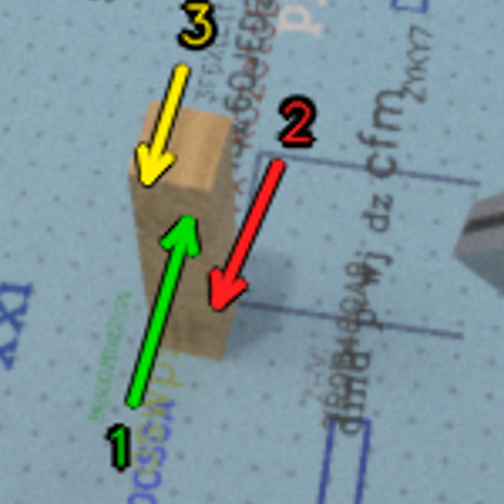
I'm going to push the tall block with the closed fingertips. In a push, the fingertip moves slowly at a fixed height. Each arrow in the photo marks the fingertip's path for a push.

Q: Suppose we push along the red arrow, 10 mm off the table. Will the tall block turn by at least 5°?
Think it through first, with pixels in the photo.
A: The push goes from [277, 164] to [218, 303].
In the photo, it goes mostly down.
The center of mass is at [188, 241]. Projected to the push's height, it's at [195, 308].
The push's line passes right of the center of mass.
Pushing down, right of the center of mass, turns it clockwise.
Answer: Yes
